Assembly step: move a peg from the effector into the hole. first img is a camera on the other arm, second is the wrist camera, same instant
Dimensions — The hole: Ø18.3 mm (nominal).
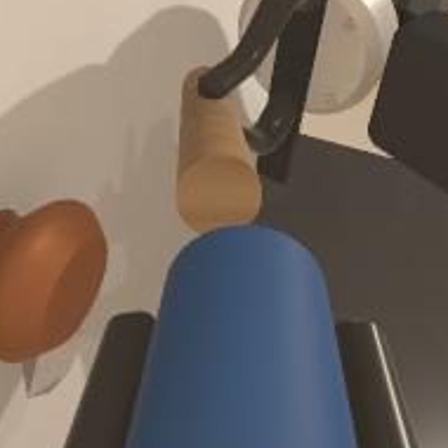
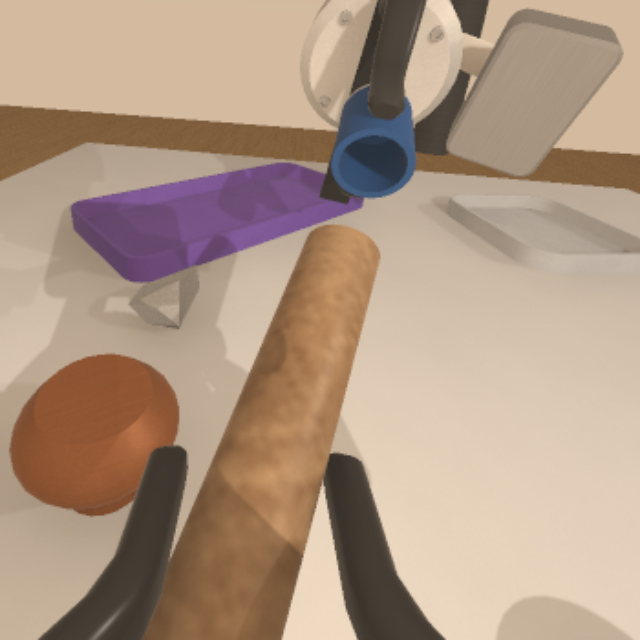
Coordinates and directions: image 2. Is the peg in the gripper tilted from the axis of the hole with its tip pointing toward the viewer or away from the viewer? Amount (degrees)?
5 degrees toward
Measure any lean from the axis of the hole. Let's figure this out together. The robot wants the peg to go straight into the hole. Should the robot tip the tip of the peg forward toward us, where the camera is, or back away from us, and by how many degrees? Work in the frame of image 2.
Back away from us, 5 degrees.
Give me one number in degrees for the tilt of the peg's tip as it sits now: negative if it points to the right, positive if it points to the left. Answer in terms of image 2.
-9°
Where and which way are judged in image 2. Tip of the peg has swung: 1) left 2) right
2
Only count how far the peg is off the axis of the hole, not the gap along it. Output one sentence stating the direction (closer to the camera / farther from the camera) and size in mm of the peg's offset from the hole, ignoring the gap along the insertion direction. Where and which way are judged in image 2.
The peg is 4.5 mm farther from the camera.
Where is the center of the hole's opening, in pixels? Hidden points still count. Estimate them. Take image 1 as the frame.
(244, 296)
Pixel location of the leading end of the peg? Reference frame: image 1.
(219, 196)
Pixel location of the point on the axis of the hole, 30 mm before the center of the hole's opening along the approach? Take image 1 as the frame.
(247, 181)
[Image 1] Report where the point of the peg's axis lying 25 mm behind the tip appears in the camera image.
(213, 152)
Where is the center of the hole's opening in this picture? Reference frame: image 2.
(372, 165)
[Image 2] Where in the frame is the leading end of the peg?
(341, 251)
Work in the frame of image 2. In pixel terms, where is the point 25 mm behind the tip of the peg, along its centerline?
(310, 342)
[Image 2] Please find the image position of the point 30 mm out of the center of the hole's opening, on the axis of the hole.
(367, 235)
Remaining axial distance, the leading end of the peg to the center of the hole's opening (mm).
31.2 mm
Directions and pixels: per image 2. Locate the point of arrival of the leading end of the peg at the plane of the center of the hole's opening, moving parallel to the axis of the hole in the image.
(351, 178)
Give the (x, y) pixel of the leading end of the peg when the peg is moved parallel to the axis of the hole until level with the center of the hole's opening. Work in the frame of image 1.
(205, 320)
